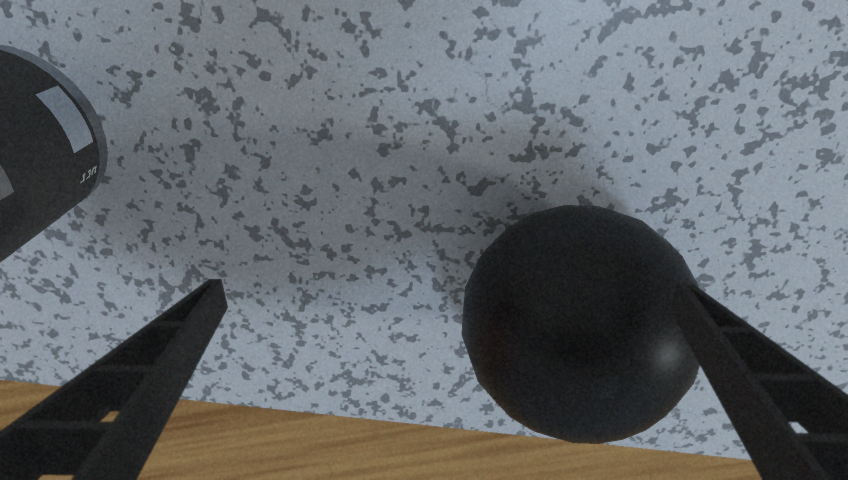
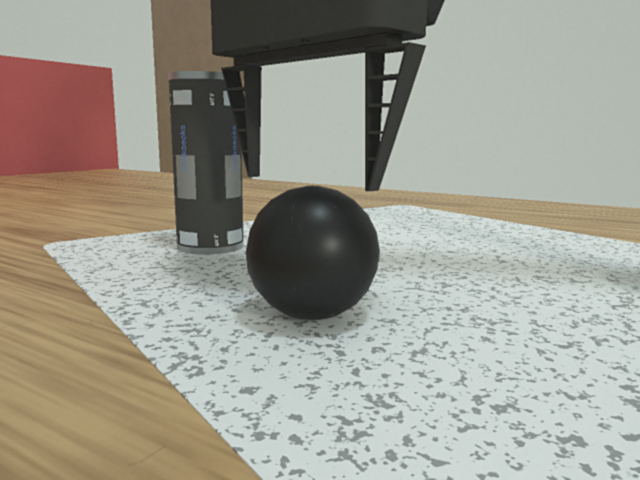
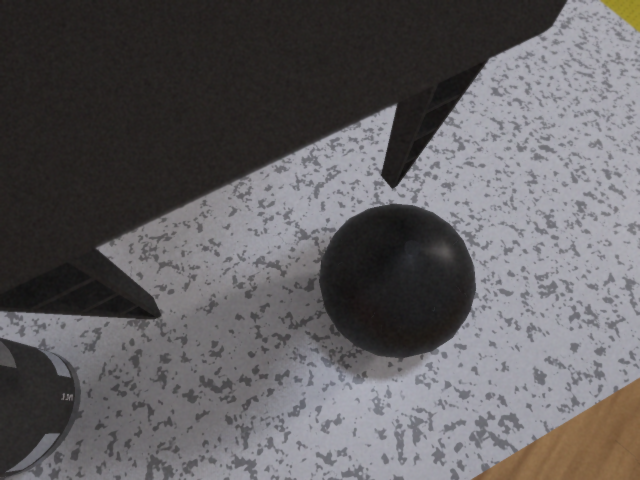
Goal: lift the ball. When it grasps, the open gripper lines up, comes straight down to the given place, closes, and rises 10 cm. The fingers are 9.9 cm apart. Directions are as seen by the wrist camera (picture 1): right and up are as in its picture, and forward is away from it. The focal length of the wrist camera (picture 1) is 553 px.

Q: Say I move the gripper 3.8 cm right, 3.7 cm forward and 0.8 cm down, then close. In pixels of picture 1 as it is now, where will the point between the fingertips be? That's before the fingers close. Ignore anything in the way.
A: (574, 310)

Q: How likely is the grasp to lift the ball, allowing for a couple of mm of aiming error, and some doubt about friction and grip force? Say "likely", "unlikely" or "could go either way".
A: likely
